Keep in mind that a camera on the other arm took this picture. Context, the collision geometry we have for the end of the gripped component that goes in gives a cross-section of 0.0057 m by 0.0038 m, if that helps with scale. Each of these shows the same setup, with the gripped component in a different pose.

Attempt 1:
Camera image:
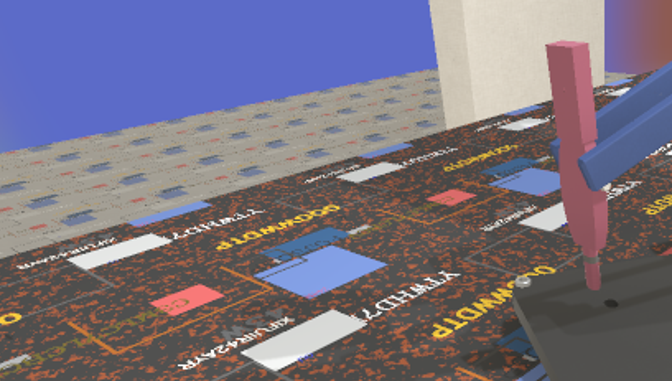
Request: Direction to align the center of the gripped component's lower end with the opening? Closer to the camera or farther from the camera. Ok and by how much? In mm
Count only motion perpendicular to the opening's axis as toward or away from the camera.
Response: farther, 1.6 mm
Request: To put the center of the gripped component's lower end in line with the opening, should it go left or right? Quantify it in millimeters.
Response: right, 5.9 mm

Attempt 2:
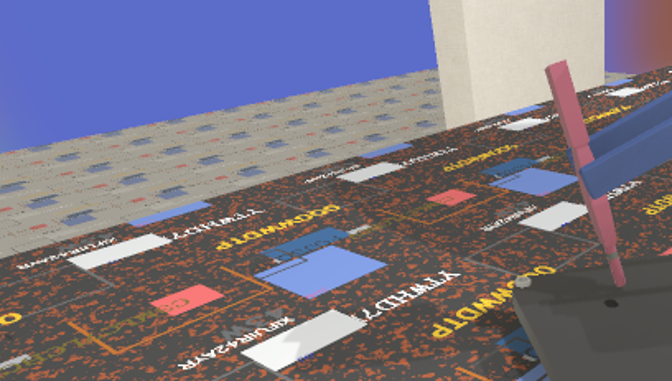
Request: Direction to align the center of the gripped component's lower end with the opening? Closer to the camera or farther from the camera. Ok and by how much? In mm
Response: closer, 11.2 mm
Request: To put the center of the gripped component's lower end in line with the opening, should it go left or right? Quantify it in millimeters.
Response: left, 3.6 mm

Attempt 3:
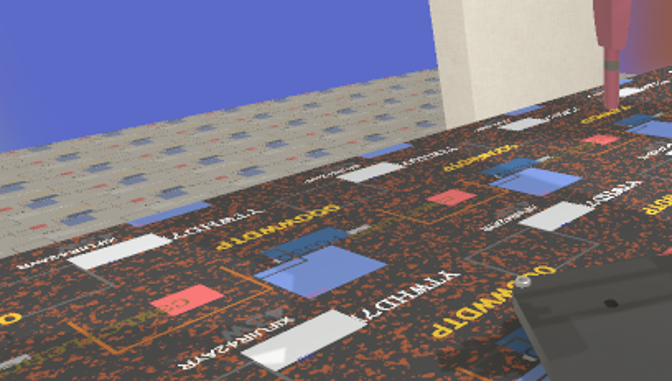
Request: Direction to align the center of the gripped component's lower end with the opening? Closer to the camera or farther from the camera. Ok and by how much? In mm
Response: 0.0 mm
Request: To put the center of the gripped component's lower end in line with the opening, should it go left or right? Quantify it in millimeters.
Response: 0.0 mm
